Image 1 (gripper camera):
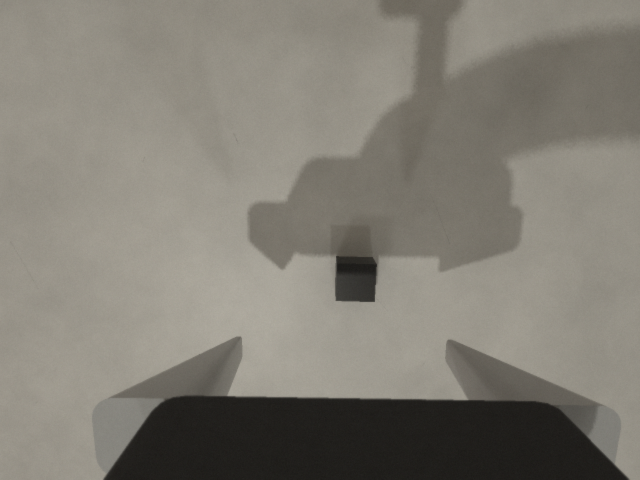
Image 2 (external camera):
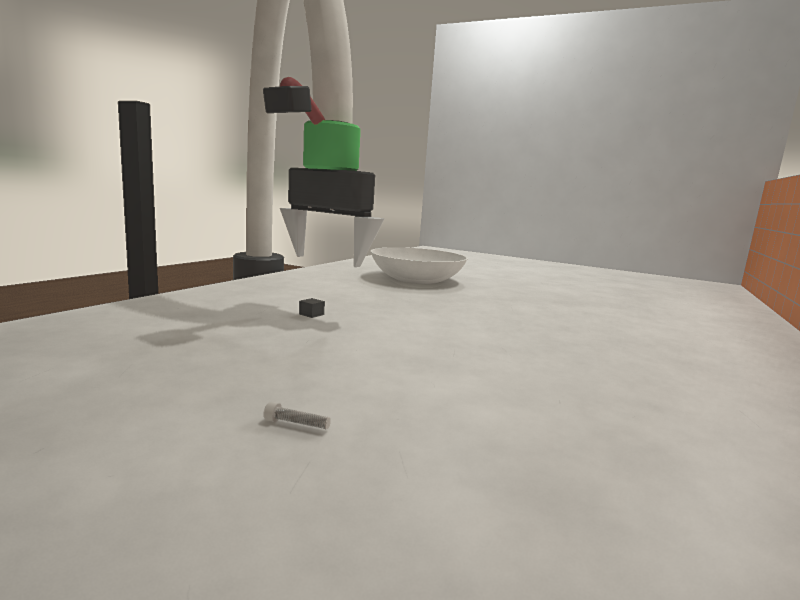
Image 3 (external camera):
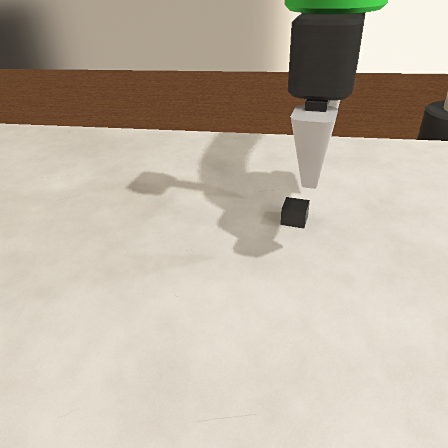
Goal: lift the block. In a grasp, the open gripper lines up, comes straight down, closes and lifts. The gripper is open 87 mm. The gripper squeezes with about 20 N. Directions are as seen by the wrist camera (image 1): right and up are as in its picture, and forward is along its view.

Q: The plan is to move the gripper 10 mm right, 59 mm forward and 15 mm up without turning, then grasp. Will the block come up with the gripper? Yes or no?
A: Yes
